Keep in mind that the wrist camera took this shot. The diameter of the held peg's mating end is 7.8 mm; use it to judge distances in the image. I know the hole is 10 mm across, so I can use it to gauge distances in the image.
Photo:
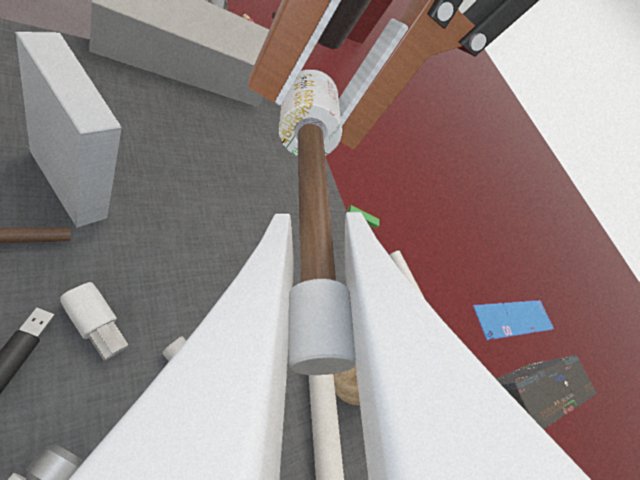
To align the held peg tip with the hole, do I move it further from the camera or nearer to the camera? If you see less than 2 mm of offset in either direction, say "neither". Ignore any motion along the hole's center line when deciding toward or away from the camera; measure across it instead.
further

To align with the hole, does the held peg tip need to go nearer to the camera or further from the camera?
further

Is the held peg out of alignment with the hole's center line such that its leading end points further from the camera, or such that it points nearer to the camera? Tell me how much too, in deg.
nearer, 6°

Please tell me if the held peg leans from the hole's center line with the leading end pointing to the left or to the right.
left

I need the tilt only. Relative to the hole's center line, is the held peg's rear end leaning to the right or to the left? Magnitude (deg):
right, 2°
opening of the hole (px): (310, 133)
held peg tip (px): (310, 134)
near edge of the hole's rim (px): (310, 119)
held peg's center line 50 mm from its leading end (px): (318, 285)
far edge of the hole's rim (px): (310, 147)
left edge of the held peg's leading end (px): (297, 135)
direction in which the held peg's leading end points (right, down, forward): [-0.04, -0.82, 0.57]
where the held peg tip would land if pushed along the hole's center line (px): (310, 125)
